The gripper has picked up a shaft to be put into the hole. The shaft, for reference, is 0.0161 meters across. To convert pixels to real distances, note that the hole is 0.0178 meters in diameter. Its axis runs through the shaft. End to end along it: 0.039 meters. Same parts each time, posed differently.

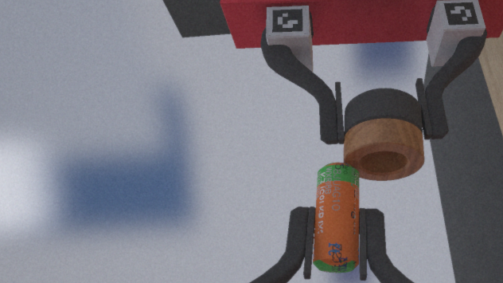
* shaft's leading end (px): (338, 169)
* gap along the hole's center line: 0.1 mm

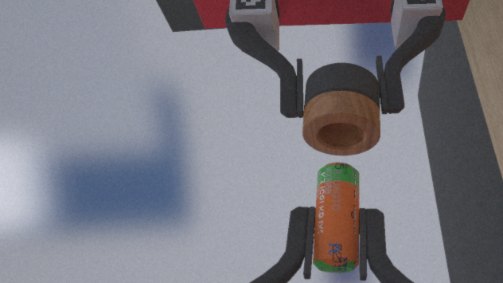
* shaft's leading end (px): (338, 169)
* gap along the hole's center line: 11.4 mm

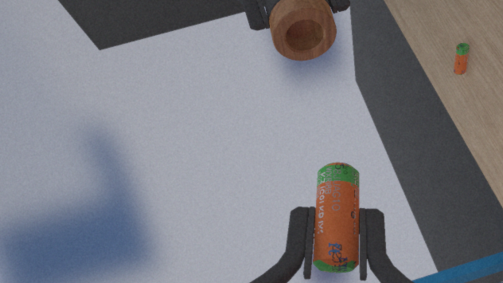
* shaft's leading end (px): (338, 169)
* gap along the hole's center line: 70.9 mm
